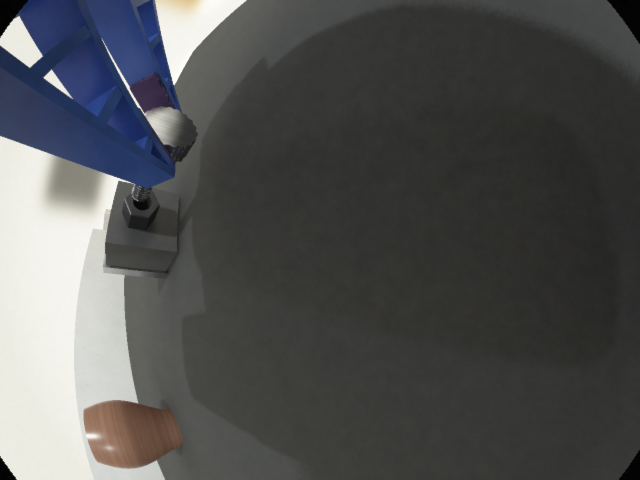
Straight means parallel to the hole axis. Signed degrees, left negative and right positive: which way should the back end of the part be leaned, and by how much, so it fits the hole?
-3°
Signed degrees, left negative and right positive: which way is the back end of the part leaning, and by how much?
+3°
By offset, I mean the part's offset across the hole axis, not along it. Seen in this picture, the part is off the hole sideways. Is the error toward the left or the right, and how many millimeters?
Toward the left, 1.9 mm
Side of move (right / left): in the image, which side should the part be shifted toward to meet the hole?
Right
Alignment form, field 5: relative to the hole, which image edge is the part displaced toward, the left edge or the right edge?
Left edge
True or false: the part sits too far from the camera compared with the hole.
False
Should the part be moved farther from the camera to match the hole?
Yes
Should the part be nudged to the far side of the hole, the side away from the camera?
Yes
